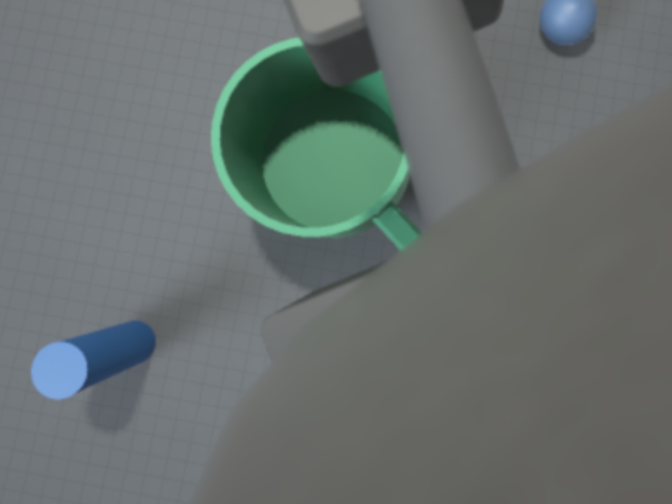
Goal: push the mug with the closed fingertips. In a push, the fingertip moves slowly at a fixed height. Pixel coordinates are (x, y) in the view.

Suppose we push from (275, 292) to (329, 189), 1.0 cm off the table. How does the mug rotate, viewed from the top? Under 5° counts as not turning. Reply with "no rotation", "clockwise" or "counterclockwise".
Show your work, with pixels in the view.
In the view, it goes mostly up.
The center of mass is at (334, 160). Projected to the push's height, it's at (339, 166).
The push's line passes through the center of mass.
Pushing up, through the center of mass, slides it with almost no turn.
Answer: no rotation
